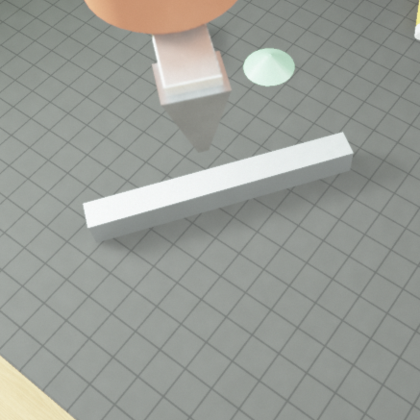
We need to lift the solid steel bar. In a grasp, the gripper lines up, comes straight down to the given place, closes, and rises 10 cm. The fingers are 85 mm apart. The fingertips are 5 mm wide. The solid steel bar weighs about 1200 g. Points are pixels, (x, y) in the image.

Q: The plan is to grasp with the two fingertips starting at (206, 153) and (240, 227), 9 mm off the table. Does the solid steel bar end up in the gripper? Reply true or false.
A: true
